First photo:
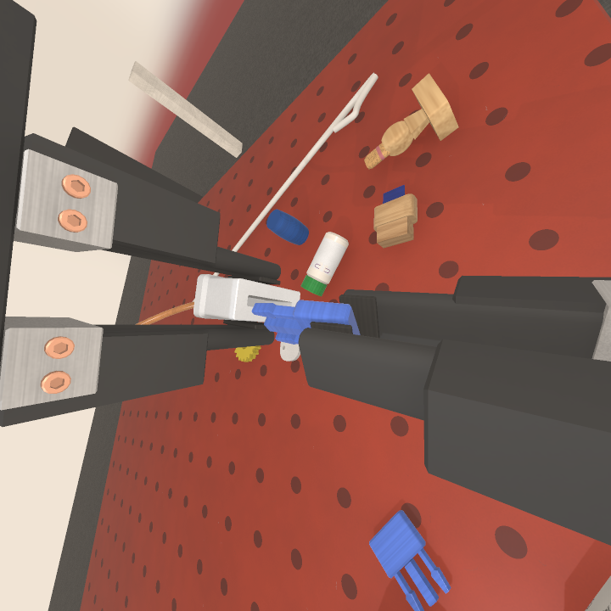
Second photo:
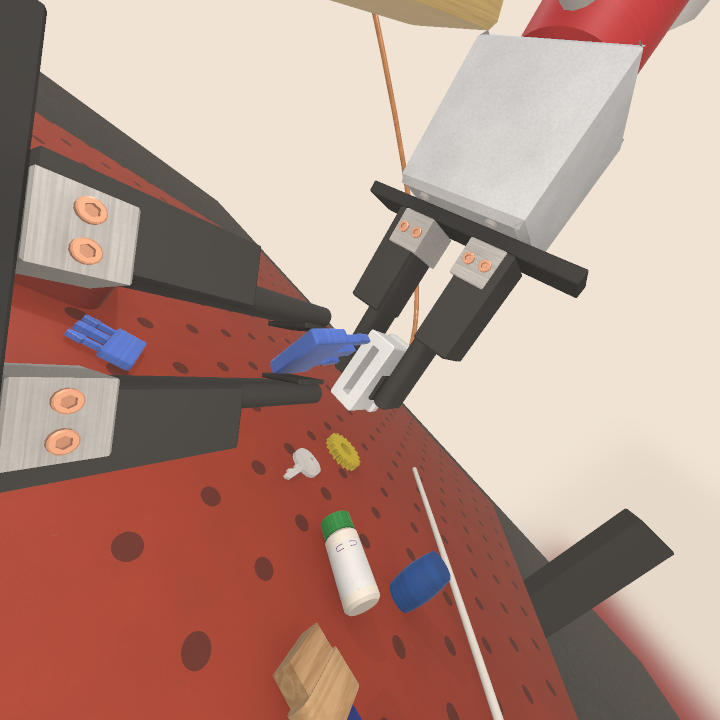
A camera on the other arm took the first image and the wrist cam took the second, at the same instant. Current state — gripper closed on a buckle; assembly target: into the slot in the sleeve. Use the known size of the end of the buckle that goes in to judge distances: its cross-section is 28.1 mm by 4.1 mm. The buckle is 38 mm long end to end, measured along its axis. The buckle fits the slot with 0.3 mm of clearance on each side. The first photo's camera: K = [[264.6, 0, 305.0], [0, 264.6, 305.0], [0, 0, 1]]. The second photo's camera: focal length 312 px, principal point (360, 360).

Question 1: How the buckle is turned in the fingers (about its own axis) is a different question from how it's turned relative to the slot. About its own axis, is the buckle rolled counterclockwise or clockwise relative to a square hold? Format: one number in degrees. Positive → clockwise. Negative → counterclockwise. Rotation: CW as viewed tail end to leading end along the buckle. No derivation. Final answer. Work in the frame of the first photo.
-30
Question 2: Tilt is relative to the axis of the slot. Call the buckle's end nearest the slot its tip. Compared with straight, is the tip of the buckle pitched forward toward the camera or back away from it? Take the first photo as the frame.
The tip is pitched forward toward the camera.
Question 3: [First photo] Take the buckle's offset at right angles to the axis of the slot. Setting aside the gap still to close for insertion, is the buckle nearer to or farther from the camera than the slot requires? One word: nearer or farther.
nearer
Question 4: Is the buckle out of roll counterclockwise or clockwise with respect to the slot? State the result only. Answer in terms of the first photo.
clockwise
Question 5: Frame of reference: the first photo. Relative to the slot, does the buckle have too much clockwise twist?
Yes.
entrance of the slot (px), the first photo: (271, 304)
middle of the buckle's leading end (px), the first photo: (267, 323)
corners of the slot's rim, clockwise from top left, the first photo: (248, 294), (292, 302), (291, 311), (246, 306)
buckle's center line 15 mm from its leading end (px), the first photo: (300, 327)
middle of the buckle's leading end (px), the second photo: (351, 349)
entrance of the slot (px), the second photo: (360, 370)
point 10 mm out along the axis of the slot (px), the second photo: (349, 369)
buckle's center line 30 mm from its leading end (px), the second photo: (305, 352)
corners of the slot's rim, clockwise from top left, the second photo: (373, 344), (379, 350), (347, 395), (342, 389)
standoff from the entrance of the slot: 4.7 mm
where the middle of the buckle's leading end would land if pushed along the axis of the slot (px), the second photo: (356, 350)
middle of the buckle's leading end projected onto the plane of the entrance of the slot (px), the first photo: (259, 322)
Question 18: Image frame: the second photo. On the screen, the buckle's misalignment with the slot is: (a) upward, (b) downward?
(a) upward
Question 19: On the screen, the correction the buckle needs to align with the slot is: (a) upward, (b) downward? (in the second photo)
(b) downward
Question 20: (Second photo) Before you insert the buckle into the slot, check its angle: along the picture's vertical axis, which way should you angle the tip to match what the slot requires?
Down
